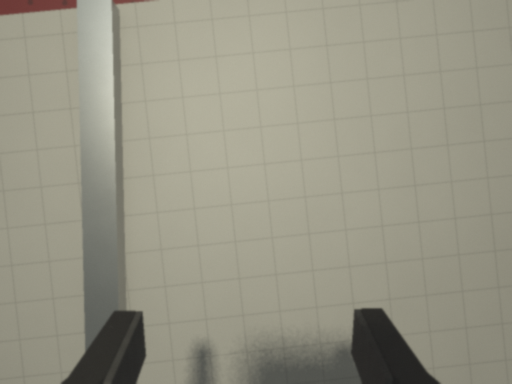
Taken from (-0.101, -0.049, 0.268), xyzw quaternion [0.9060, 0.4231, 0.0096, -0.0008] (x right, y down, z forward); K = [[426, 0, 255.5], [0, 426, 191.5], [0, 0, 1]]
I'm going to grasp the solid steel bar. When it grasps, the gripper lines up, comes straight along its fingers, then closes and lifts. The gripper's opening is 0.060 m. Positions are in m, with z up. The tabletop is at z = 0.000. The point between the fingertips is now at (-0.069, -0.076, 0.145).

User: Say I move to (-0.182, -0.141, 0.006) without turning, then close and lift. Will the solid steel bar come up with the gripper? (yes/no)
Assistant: no

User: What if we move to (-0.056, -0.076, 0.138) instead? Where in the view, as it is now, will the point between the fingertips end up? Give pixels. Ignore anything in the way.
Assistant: (274, 355)

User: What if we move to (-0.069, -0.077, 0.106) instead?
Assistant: (245, 300)

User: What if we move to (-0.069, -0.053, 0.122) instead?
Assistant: (298, 268)

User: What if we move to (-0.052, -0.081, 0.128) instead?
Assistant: (269, 365)
